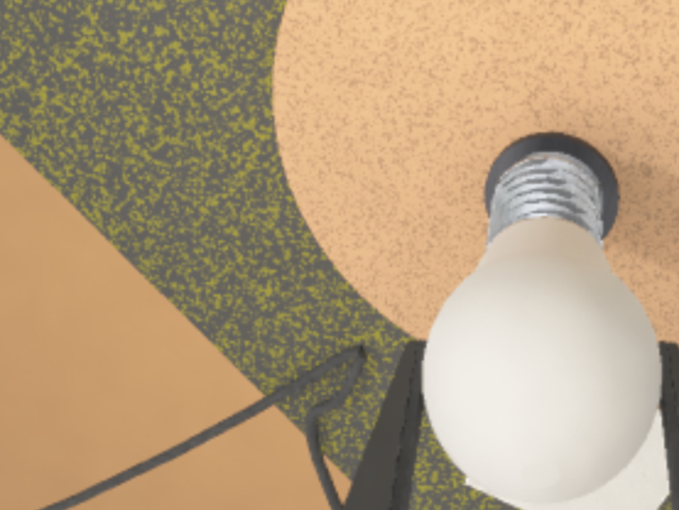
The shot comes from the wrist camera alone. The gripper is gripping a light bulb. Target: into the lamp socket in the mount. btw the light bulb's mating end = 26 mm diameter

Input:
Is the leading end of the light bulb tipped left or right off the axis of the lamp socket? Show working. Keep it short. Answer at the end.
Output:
Leading end at (545, 199)
50 mm back along its center line: (542, 355)
If it were straight, that would be at (513, 328)
The difference has a component of 34.6 px right
At about 5.58 px/mm, that's 34.6 / 5.58 = 6.2 mm
Its tail end leans asin(6.2 / 50) = 7° that way, so its leading end points left
Answer: left

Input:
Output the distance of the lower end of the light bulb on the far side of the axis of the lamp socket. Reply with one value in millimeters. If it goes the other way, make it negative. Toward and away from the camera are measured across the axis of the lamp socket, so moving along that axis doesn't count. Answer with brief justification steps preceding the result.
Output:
Leading end at (545, 199), lamp socket at (550, 199)
Gap along the axis ≈ 11.3 mm
Pushed straight in, it lands at (550, 178)
Its miss has a component of 20.7 px towards the camera
Scale that way ≈ 3.47 px/mm
Offset = 20.7 / 3.47 = 6.0 mm
Answer: -6.0

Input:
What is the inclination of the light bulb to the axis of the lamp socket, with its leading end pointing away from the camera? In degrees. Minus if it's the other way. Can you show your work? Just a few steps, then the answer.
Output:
If it were straight, the light bulb would be seen about 28° from end-on
It's seen about 34° from end-on
Its tail end leans 34 - 28 = 6° away from the camera, so its leading end points towards the camera
Answer: -6

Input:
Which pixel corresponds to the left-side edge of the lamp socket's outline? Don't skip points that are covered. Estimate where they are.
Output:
(500, 187)

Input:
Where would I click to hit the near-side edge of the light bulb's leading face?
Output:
(556, 158)

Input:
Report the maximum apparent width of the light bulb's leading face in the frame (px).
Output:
97

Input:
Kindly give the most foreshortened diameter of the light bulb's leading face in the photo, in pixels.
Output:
81

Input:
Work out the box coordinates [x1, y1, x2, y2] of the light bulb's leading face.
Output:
[497, 157, 594, 238]

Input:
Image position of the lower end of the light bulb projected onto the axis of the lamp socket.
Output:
(545, 221)
